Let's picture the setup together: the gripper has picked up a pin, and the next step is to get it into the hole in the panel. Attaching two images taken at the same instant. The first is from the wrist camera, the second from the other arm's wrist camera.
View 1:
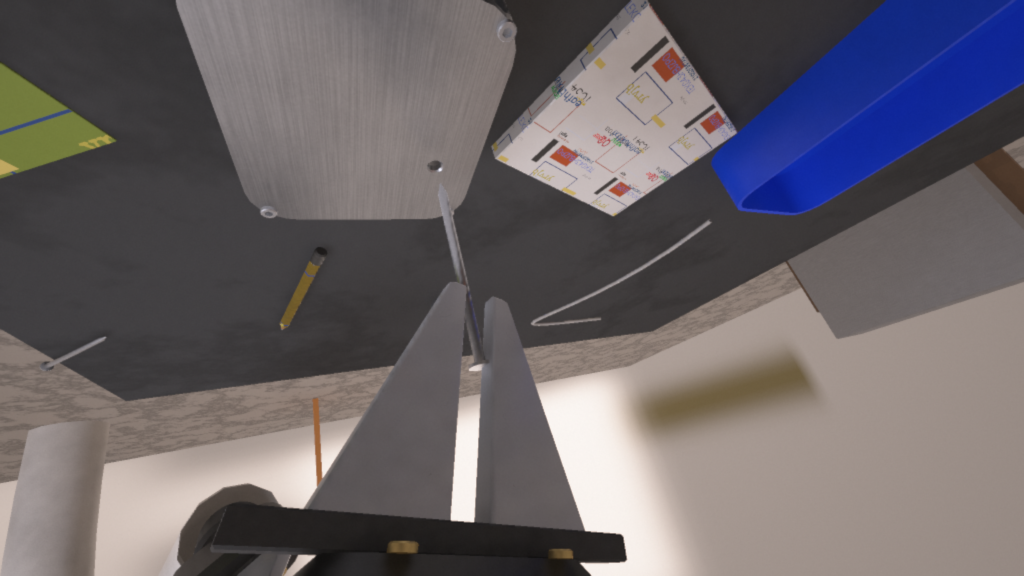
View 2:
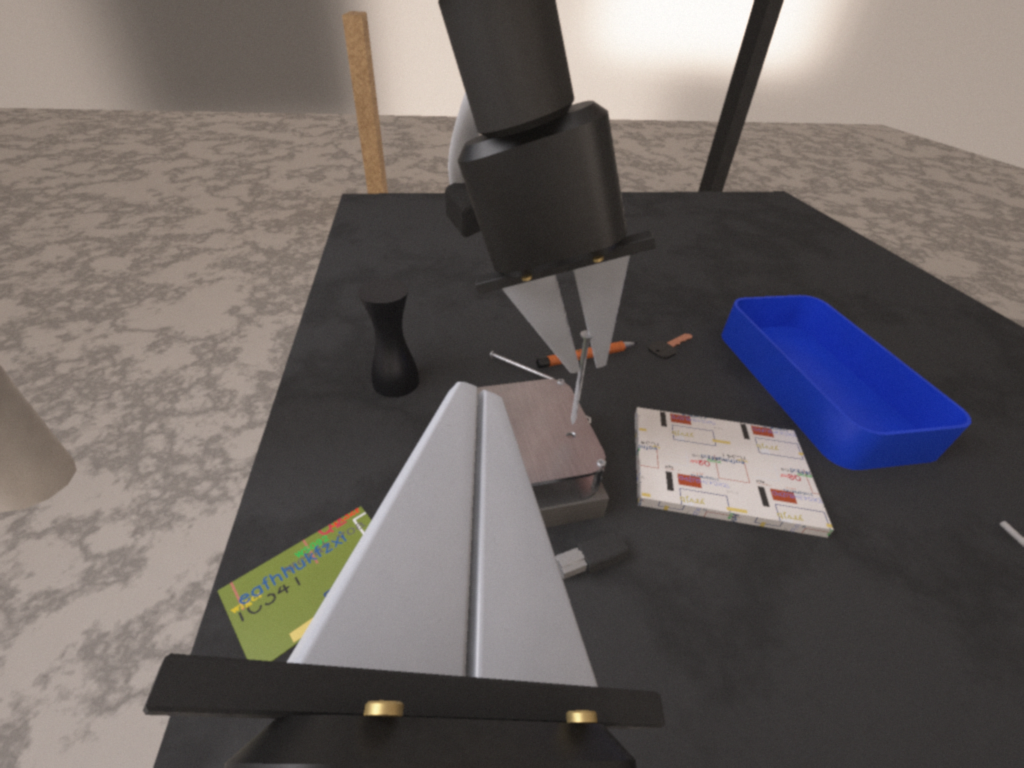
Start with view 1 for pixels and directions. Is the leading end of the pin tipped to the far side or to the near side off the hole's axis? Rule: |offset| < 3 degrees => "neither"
neither

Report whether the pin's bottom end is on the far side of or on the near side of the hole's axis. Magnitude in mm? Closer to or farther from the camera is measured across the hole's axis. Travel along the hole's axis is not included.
near side, 0.7 mm

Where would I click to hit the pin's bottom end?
(440, 183)

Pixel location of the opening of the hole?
(435, 166)

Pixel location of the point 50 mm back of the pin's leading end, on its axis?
(468, 311)

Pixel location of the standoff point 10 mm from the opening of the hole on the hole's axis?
(440, 188)

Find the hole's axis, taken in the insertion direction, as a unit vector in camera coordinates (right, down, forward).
[-0.25, -0.89, 0.39]

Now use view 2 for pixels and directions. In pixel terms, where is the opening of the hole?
(570, 435)

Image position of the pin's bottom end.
(572, 424)

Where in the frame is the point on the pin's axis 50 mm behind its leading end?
(583, 360)

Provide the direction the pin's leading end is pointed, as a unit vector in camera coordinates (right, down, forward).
[-0.04, 0.77, 0.64]

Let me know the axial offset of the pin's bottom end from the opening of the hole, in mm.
8.7 mm

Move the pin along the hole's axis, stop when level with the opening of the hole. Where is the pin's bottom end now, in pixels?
(570, 434)

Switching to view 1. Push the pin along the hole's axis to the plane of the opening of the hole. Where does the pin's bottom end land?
(436, 165)

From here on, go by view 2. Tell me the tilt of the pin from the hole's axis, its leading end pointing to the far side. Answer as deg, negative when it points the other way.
-0.1

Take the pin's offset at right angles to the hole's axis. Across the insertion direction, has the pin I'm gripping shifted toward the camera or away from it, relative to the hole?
It has shifted away from the camera.

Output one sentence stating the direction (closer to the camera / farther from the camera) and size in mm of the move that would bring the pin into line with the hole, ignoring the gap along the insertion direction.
Move it 0.8 mm closer to the camera.
